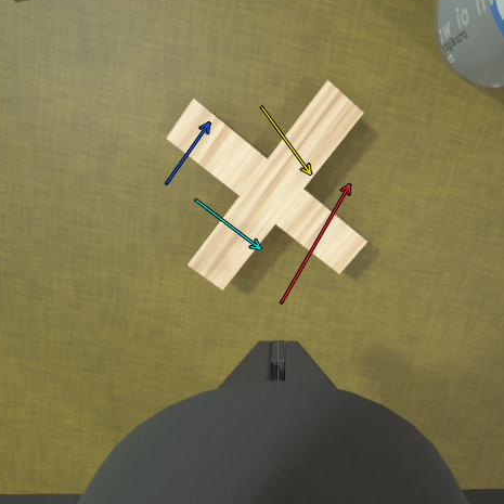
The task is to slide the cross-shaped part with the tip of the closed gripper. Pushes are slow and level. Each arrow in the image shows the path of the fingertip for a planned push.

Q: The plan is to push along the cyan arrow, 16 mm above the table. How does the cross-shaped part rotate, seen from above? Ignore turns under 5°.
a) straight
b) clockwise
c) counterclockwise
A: c

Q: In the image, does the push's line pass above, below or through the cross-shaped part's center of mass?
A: Below it

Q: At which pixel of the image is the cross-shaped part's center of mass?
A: (272, 190)

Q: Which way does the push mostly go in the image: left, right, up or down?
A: right

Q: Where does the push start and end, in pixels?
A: From (195, 199) to (260, 248)
